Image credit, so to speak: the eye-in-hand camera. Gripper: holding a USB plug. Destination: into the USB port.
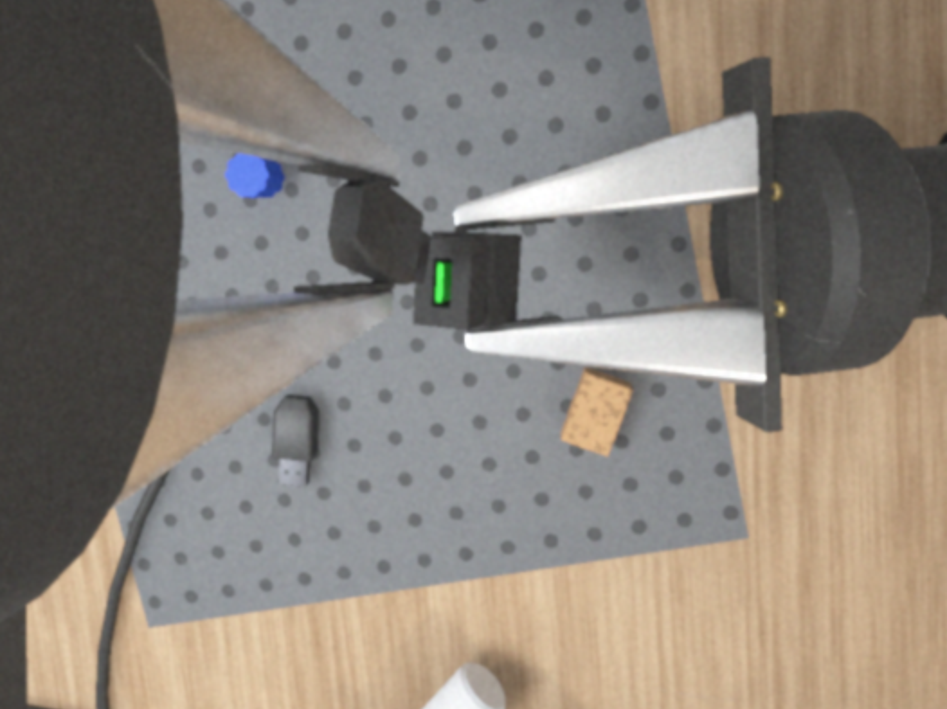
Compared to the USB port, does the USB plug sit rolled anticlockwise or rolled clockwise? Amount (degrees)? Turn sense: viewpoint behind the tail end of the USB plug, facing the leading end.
0 degrees

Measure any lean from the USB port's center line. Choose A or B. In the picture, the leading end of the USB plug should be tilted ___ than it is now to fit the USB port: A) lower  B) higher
B

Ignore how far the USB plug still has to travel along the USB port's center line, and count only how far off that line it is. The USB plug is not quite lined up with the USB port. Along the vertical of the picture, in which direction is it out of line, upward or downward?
Upward

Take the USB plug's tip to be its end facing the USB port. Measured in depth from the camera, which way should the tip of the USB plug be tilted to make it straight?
Toward the camera

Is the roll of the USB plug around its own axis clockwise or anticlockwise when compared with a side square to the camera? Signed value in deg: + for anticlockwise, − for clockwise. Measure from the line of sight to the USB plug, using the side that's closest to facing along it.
+25

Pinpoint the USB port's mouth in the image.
(441, 283)

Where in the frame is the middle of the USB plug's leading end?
(419, 259)

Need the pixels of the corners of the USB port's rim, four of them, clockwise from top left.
(433, 257), (452, 258), (450, 309), (431, 307)

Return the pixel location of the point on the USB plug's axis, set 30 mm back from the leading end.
(363, 224)

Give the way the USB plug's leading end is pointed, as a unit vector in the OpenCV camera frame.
[0.30, 0.17, 0.94]

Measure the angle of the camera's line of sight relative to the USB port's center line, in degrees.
22 degrees

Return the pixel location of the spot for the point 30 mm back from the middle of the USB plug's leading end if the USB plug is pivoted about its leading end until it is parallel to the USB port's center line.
(360, 263)

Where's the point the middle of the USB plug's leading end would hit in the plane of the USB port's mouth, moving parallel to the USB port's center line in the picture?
(435, 258)
